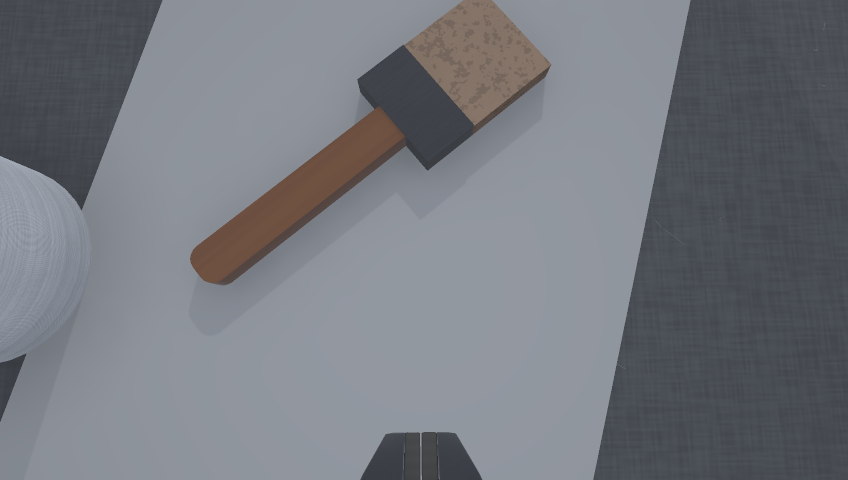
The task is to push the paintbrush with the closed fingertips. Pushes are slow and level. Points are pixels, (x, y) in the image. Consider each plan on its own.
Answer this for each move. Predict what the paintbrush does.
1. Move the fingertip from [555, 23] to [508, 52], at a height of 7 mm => It slides along with almost no turn.
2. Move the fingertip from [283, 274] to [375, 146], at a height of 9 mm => It slides, and turns clockwise by about 10° (seen from above).
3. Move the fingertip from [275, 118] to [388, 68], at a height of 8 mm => It slides, and turns clockwise by about 10° (seen from above).
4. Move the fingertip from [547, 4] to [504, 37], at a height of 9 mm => It slides along with almost no turn.
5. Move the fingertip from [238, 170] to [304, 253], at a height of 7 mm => It slides, and turns counterclockwise by about 20° (seen from above).
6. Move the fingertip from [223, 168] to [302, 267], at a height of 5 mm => It slides, and turns counterclockwise by about 25° (seen from above).
